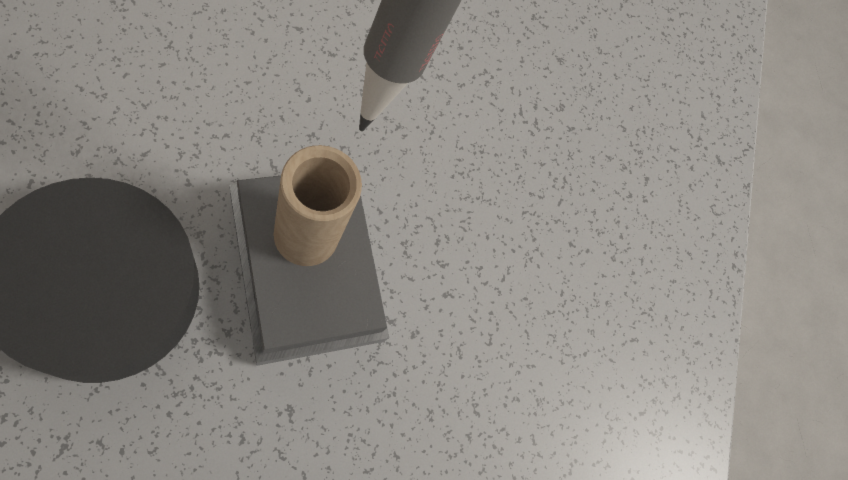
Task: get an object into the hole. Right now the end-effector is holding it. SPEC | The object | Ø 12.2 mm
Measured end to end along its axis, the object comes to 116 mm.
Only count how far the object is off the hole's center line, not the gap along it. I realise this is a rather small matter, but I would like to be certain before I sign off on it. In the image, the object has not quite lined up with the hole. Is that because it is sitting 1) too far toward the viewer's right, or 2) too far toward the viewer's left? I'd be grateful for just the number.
1

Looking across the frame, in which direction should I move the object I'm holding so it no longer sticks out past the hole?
To the left.

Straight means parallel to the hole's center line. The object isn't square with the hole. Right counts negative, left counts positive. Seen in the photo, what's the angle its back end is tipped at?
-3°

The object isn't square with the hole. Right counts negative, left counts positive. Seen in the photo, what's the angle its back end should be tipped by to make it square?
3°

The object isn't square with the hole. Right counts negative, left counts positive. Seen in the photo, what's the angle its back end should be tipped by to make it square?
3°

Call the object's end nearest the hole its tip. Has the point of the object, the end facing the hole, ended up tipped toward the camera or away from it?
Toward the camera

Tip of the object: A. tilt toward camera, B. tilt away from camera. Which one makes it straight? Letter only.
B

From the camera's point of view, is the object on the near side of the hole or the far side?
The far side.
